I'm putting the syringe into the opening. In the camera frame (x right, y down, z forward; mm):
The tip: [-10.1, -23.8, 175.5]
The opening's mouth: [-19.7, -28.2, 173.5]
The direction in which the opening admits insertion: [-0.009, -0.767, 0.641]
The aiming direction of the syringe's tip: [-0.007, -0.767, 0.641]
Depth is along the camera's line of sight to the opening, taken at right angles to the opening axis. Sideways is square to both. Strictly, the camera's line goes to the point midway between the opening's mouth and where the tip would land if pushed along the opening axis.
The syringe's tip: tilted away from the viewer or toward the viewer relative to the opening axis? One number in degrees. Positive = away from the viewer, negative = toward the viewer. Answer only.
0
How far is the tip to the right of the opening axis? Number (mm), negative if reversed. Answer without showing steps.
10
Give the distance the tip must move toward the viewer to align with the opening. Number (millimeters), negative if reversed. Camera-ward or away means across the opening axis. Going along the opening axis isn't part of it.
3
